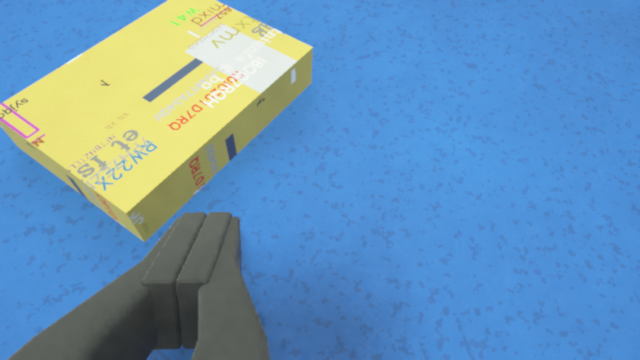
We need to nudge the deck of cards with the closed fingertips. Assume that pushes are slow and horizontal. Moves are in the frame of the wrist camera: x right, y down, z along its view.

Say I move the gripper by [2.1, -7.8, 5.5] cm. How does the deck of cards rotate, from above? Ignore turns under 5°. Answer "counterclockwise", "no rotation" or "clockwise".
counterclockwise
